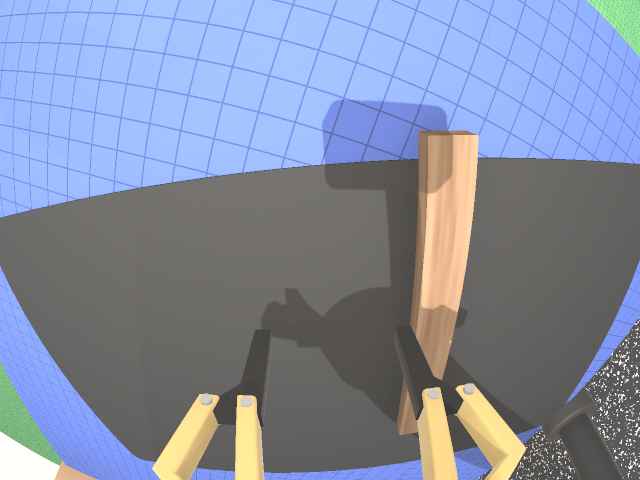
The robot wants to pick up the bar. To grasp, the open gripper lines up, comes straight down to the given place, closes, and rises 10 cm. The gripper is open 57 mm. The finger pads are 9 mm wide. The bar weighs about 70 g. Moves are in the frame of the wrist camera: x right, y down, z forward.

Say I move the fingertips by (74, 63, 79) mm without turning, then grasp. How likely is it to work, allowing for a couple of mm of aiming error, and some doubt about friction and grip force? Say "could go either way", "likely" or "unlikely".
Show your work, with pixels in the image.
Open fingertips: (389, 383) and (458, 375)
Their height above the table: 19 mm
Way in: clear.
Between the pads: nothing. They close 3 mm short of it.
Answer: unlikely
